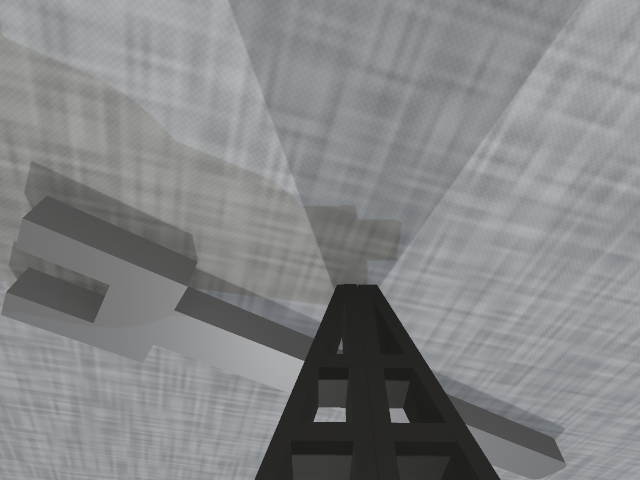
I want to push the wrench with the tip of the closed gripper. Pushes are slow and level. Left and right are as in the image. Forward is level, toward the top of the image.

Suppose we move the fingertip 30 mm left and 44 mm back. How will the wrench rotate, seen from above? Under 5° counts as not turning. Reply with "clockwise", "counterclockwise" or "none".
counterclockwise

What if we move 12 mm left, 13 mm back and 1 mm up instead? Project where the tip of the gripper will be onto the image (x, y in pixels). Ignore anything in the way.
(311, 336)

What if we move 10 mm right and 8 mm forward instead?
(395, 281)

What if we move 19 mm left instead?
(284, 303)
